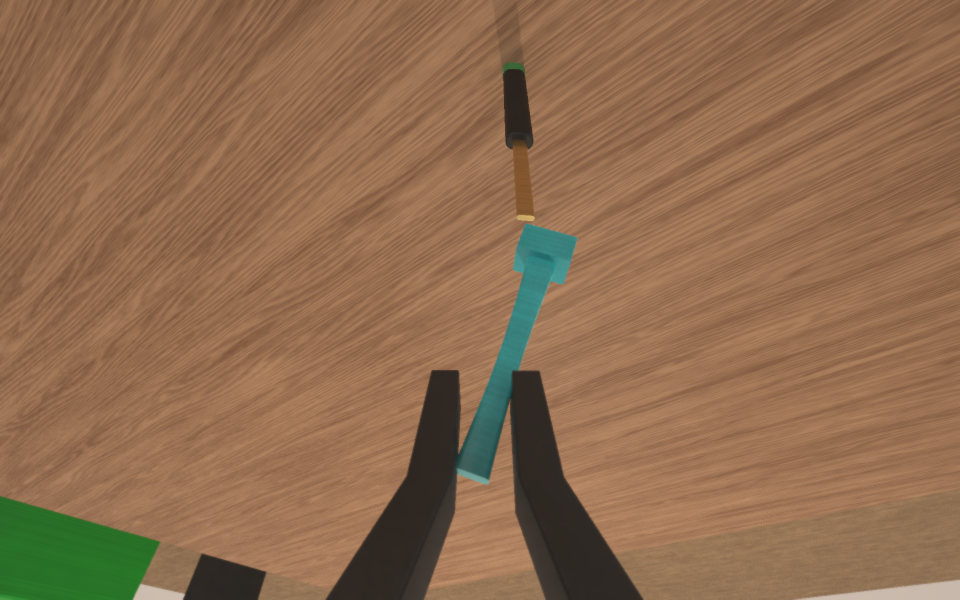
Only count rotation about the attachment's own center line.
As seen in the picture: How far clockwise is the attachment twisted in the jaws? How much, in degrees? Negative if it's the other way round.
2
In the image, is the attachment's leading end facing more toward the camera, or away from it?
away
